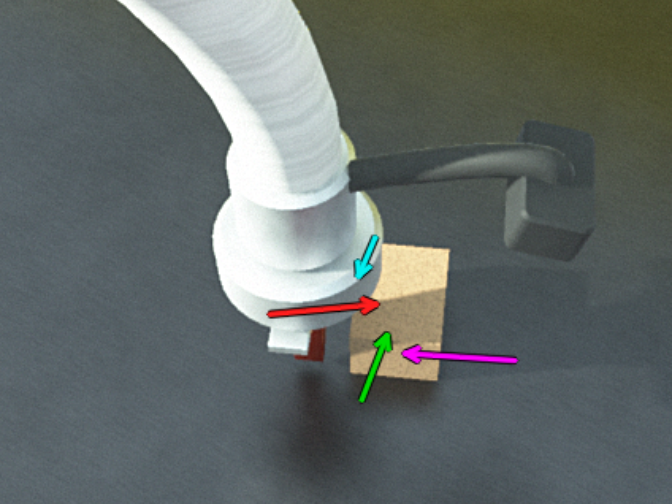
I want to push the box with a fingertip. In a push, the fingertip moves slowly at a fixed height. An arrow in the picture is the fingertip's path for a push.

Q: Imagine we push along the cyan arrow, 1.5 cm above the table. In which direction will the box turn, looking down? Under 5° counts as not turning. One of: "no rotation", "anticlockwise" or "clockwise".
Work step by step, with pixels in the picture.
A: The push goes from (375, 237) to (358, 275).
In the picture, it goes mostly down.
The center of mass is at (399, 311).
The push's line passes left of the center of mass.
Pushing down, left of the center of mass, turns it counterclockwise.
Answer: anticlockwise
